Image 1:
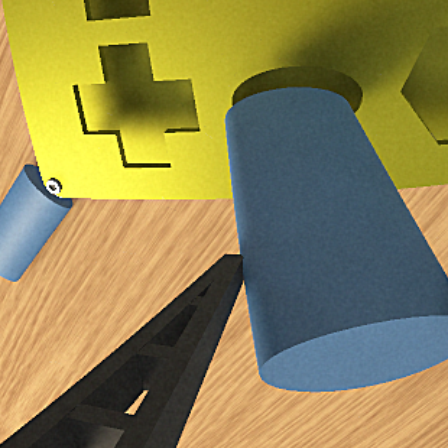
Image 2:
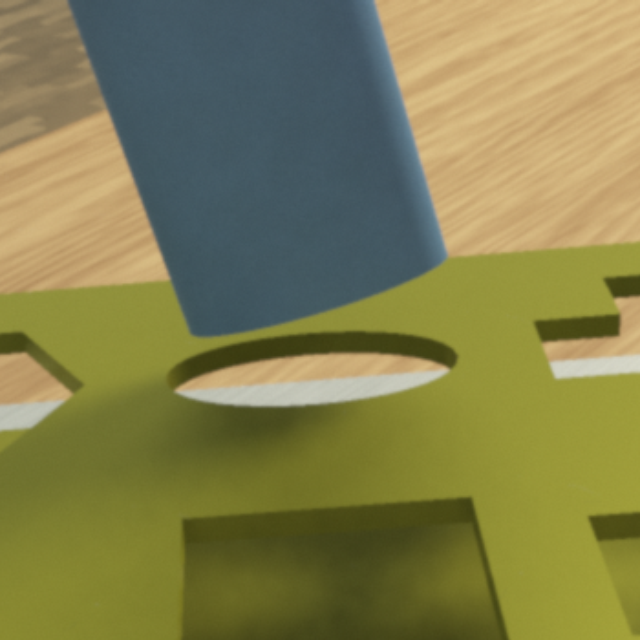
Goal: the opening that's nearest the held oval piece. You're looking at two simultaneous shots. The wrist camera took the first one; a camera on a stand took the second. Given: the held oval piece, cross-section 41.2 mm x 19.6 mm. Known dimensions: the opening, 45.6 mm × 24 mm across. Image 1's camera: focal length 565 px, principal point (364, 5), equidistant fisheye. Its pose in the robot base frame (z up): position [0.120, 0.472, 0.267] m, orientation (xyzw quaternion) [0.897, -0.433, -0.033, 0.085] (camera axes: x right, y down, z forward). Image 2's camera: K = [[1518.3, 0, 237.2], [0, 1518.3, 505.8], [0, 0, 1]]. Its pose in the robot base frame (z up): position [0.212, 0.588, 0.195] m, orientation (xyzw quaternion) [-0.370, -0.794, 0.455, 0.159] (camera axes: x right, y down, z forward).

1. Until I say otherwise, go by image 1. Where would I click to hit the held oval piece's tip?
(288, 115)
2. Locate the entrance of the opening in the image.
(296, 99)
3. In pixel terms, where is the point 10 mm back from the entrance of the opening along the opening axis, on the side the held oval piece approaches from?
(293, 110)
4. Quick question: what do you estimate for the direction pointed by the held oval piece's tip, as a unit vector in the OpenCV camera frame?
[-0.26, -0.28, 0.92]
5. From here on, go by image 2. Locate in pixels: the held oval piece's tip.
(316, 294)
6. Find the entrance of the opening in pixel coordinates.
(311, 367)
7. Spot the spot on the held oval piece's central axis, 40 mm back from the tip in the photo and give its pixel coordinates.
(231, 35)
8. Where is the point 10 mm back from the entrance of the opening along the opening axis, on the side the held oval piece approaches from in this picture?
(307, 308)
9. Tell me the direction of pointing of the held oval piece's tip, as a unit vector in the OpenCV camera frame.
[0.32, 0.86, 0.40]
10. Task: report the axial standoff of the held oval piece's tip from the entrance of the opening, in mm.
11.9 mm
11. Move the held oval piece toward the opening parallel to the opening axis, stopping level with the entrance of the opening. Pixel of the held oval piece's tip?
(320, 363)
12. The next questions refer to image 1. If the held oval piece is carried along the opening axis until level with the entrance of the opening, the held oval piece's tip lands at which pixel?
(292, 102)
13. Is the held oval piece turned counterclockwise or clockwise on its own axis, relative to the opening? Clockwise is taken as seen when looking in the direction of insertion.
clockwise
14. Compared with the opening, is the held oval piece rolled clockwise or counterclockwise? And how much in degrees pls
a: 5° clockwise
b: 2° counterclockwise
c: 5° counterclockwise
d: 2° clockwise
a
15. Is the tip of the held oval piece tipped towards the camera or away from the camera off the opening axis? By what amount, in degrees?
towards, 2°
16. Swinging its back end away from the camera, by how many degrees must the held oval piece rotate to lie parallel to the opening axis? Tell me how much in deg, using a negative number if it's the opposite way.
-2
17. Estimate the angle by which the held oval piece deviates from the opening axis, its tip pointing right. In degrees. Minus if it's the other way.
-16
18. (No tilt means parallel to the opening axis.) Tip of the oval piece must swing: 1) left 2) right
2
